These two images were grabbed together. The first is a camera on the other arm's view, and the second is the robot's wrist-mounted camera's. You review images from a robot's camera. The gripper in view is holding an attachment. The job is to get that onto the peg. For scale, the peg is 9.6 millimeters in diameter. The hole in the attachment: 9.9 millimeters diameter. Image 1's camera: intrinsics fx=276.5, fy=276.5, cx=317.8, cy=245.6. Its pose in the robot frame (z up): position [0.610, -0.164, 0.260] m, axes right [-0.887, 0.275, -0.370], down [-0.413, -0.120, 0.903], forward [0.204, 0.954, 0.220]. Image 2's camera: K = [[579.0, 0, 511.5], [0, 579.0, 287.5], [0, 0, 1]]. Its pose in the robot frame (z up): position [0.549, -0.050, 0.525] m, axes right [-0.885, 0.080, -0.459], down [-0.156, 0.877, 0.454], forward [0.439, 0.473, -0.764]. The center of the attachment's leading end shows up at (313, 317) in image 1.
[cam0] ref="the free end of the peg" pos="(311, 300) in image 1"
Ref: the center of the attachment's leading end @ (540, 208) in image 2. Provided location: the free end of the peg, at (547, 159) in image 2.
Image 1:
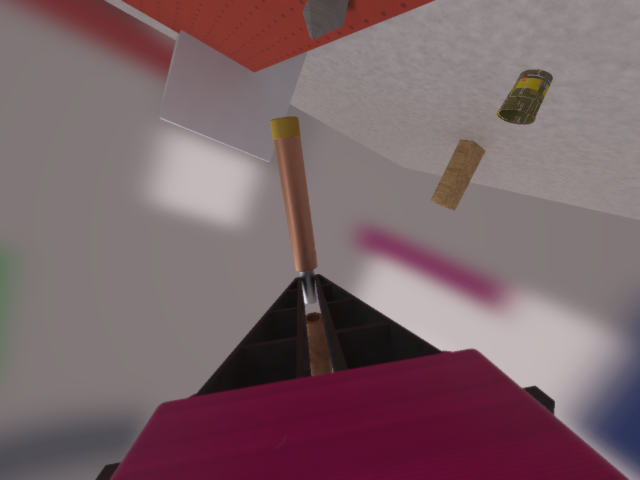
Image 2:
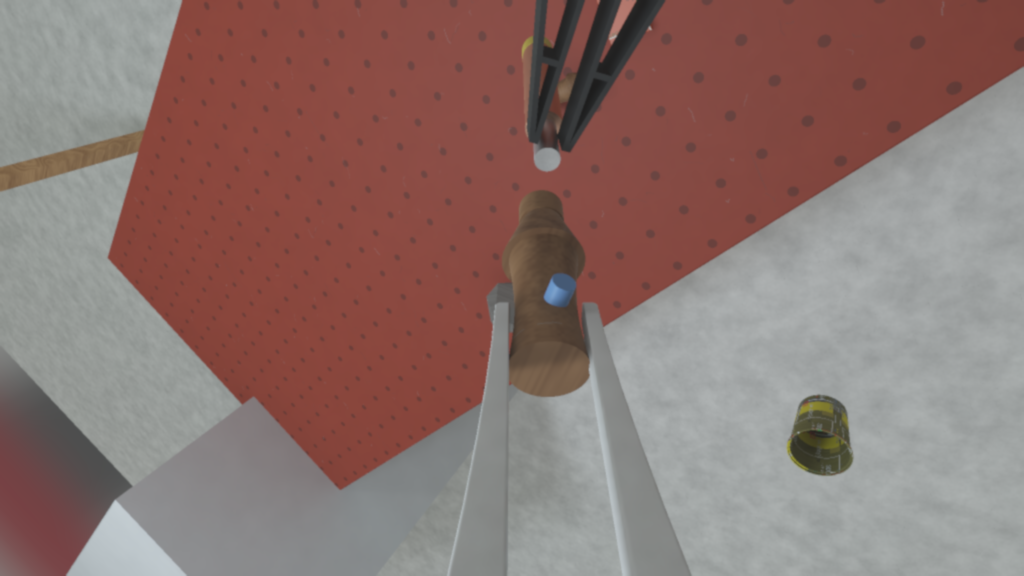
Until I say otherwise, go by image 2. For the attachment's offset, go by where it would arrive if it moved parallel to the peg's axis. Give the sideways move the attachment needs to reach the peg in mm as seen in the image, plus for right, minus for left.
+3.7 mm
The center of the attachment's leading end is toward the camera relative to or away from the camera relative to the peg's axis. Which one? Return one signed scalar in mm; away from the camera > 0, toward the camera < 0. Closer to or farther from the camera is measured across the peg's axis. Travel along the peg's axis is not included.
8.0
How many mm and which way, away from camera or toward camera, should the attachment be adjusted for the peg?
8.0 mm toward the camera.
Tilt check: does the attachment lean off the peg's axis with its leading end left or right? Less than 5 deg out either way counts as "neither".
neither
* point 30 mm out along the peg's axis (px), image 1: (316, 337)
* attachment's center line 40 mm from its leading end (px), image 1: (319, 361)
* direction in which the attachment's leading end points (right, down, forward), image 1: [-0.11, -0.94, -0.32]
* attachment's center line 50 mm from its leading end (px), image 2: (545, 305)
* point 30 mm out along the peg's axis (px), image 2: (551, 205)
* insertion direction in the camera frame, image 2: [0.00, -0.66, 0.75]
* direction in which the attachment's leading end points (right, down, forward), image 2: [0.01, -0.66, 0.75]
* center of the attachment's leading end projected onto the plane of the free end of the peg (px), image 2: (538, 179)
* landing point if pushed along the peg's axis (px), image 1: (309, 294)
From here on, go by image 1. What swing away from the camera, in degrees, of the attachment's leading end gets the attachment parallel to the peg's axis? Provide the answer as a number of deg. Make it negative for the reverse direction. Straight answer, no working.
0.2
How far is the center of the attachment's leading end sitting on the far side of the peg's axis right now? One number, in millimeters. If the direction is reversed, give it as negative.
8.8
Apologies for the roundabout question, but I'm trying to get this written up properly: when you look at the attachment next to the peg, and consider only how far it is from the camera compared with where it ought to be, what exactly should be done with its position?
Move it closer to the camera
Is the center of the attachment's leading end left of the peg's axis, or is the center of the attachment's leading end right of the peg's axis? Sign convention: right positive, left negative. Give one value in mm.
-0.4
